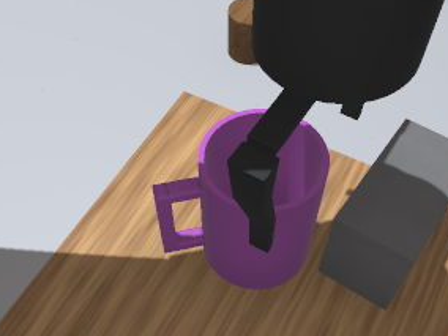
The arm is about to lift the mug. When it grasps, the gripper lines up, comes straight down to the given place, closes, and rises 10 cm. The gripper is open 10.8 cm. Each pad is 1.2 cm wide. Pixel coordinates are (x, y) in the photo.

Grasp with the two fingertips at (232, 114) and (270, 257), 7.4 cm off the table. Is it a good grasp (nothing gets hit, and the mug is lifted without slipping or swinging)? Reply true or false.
true
